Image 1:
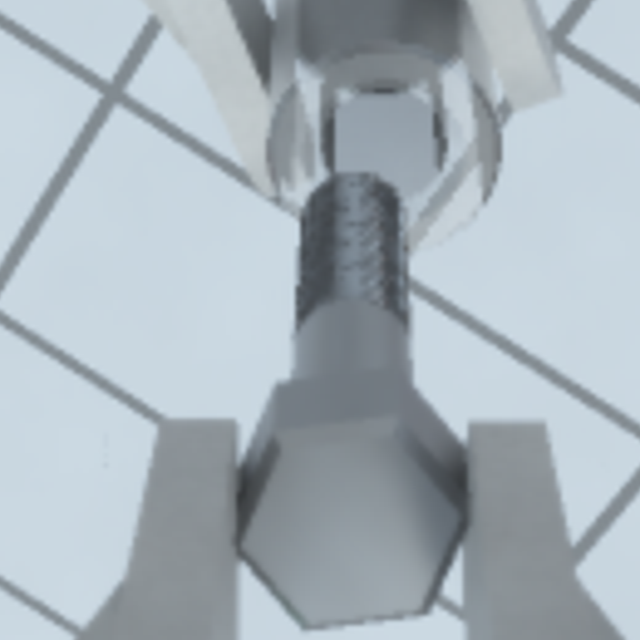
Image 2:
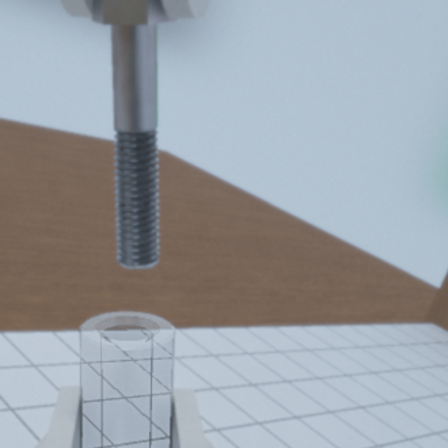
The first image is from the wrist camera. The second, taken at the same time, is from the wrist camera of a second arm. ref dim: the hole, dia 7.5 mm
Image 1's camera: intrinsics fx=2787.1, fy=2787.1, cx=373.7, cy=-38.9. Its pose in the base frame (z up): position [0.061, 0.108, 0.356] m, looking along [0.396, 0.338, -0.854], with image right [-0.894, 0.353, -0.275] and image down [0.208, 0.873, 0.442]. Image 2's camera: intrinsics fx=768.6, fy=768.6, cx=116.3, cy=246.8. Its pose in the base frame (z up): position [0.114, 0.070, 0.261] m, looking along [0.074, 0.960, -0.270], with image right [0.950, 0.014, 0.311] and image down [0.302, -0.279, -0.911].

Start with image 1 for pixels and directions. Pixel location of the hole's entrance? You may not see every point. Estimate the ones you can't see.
(384, 153)
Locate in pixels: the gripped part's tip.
(353, 219)
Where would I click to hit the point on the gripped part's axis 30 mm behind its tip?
(351, 449)
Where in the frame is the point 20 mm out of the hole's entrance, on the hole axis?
(390, 314)
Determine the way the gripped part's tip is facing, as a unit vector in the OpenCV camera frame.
[0.00, -0.26, 0.97]
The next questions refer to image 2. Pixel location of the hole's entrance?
(127, 327)
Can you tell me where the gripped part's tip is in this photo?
(138, 261)
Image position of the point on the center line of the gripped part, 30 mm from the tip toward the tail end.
(134, 39)
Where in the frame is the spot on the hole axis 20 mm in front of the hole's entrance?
(128, 192)
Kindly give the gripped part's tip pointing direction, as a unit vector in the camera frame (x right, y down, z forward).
[0.03, 0.93, 0.38]
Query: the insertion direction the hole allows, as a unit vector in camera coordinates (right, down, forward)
[0.00, 0.96, 0.28]
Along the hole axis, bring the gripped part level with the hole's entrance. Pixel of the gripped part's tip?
(137, 332)
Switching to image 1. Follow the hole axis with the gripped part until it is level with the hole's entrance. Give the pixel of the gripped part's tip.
(352, 139)
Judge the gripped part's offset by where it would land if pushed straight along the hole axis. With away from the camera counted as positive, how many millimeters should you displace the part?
1.0 mm
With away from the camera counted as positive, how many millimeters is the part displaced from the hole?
-1.0 mm
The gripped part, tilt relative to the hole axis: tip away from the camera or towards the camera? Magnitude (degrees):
Away, 6 degrees
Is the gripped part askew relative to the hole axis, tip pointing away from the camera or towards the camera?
Away
